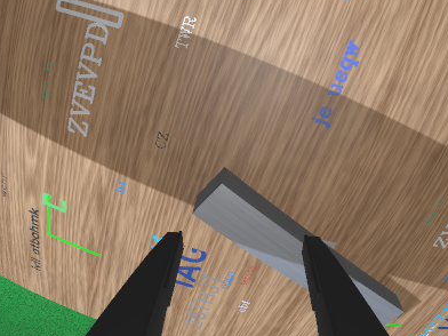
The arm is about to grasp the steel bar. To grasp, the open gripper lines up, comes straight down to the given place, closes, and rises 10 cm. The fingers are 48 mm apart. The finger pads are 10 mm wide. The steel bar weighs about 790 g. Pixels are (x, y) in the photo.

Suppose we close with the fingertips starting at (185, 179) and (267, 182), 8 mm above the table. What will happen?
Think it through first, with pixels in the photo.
Way in: clear.
The fingers overlap it by 12 mm from their tips.
They meet a corner or a slope.
That's too steep for friction to hold.
Answer: It slips out as the fingers close.
